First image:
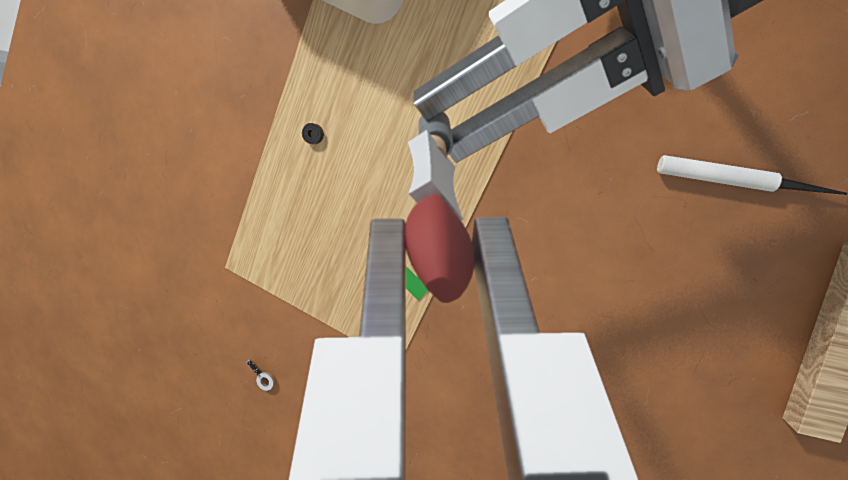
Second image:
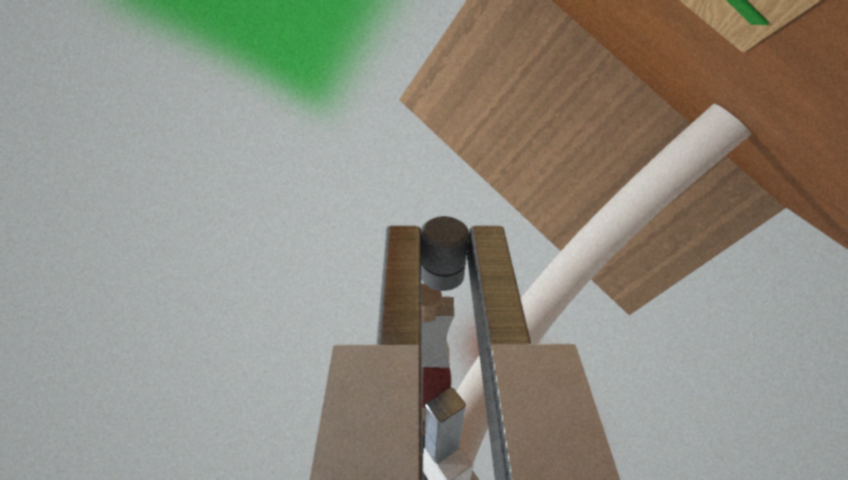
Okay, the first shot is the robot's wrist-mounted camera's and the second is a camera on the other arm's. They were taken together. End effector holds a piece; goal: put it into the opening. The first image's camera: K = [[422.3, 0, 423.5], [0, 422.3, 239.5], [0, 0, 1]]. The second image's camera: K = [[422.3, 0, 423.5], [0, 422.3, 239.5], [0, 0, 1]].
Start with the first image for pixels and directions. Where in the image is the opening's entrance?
(436, 145)
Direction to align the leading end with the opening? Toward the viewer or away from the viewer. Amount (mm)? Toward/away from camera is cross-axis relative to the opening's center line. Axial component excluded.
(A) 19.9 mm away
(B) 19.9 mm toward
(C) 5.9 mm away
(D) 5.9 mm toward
C
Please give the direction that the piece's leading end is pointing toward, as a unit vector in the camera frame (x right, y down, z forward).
[-0.03, -0.68, 0.74]
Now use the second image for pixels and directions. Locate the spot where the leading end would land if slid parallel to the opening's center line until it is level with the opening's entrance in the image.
(426, 276)
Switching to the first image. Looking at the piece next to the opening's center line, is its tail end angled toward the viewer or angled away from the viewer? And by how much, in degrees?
0°
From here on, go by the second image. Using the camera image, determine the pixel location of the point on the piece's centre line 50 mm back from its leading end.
(425, 361)
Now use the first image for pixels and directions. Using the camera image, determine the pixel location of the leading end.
(431, 146)
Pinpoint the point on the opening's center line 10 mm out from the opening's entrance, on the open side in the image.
(437, 156)
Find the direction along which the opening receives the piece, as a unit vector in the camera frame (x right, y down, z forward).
[-0.03, -0.68, 0.74]
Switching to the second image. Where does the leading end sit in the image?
(426, 294)
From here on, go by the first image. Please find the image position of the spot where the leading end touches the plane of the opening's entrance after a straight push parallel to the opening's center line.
(430, 135)
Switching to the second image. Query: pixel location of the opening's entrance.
(442, 275)
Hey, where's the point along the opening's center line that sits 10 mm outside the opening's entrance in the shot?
(441, 291)
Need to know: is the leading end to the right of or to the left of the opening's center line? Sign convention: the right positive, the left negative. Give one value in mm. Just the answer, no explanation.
-6.3
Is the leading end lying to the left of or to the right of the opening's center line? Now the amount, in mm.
left, 6.3 mm
